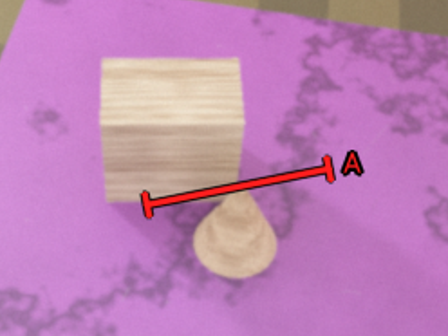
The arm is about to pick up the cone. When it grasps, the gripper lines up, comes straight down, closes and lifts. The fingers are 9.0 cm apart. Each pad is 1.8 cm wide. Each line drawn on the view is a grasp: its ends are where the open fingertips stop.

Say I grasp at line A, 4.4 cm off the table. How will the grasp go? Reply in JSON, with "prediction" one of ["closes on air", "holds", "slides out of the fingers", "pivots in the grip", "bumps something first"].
{"prediction": "holds"}
